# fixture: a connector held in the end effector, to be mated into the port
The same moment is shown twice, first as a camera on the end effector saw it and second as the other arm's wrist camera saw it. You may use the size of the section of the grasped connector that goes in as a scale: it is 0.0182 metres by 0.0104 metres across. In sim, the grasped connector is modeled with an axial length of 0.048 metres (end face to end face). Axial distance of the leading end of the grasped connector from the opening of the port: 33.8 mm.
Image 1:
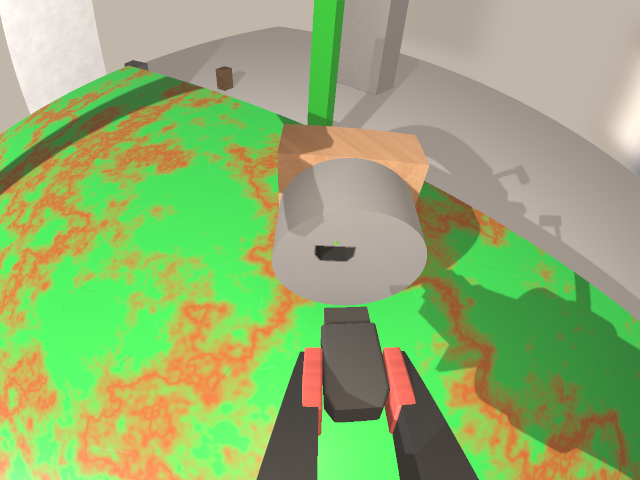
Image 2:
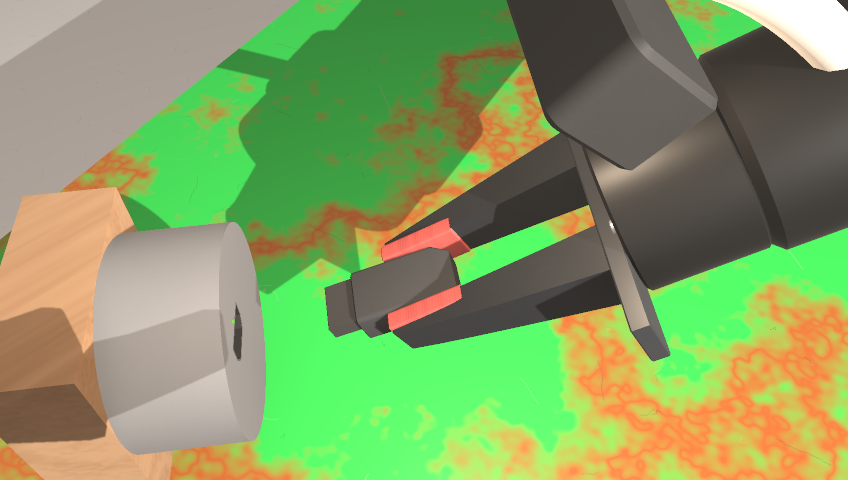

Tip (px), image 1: (344, 315)
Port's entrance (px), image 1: (334, 253)
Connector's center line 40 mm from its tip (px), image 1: (355, 395)
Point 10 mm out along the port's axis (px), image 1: (334, 270)
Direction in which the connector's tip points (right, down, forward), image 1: [-0.04, -0.52, 0.85]
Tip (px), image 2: (332, 315)
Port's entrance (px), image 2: (238, 334)
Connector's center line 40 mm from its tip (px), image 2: (435, 281)
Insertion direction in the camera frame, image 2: [-0.99, 0.11, -0.06]
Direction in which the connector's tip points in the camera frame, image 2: [-0.94, 0.32, 0.16]
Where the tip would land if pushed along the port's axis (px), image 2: (238, 325)
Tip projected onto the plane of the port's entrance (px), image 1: (342, 254)

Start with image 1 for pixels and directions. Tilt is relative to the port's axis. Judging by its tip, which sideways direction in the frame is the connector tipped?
Left

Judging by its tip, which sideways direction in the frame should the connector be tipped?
Right

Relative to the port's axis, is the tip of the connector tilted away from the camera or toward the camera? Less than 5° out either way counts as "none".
Away

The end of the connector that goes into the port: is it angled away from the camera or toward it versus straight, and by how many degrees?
Away from the camera, 17°

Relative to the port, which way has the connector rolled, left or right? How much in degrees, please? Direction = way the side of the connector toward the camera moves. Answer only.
Left, 3°

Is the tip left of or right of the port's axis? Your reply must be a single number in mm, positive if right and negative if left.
+3.9

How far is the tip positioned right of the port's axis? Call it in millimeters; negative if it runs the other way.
+3.9
